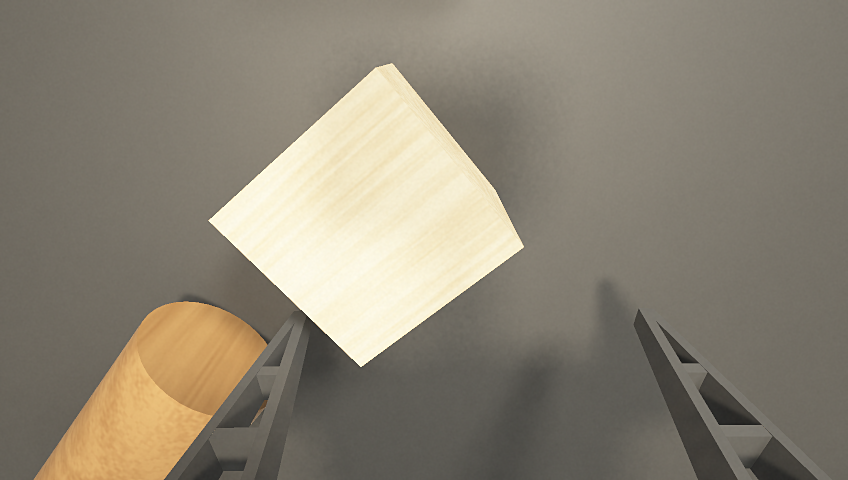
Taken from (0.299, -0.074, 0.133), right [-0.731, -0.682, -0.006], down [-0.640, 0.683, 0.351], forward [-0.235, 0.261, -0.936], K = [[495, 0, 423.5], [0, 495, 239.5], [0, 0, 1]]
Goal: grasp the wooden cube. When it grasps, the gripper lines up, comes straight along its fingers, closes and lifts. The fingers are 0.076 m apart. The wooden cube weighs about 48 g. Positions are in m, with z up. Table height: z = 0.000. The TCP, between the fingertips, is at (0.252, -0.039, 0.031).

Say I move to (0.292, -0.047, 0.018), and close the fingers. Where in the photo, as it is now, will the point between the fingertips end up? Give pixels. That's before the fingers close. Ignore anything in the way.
(370, 165)

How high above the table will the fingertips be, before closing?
0.018 m

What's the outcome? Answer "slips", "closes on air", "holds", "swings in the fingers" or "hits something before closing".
holds
